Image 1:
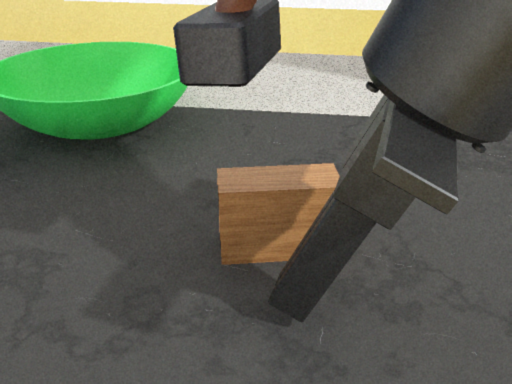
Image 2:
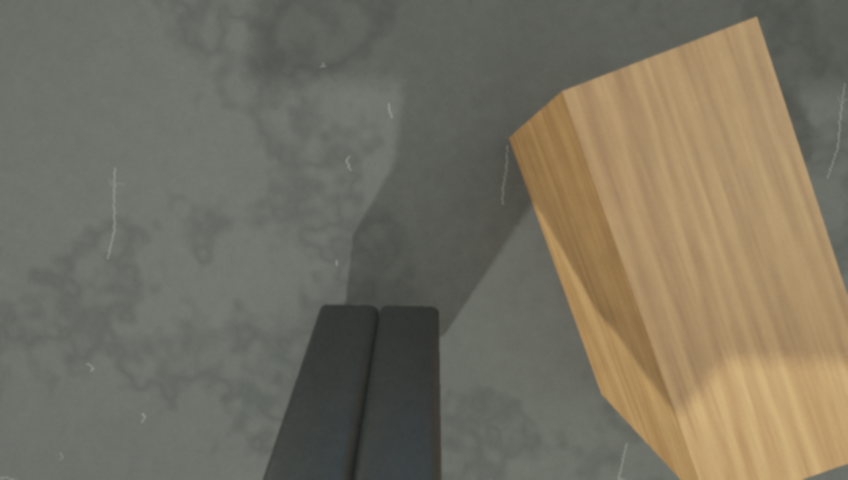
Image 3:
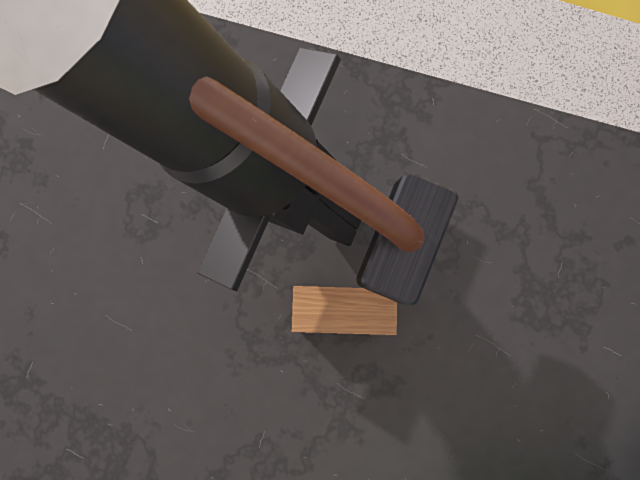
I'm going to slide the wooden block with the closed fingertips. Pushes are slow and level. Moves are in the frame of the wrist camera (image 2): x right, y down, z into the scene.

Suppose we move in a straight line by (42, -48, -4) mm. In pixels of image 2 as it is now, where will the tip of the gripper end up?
(579, 116)

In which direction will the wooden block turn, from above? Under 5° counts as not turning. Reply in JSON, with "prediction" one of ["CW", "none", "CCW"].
{"prediction": "CW"}
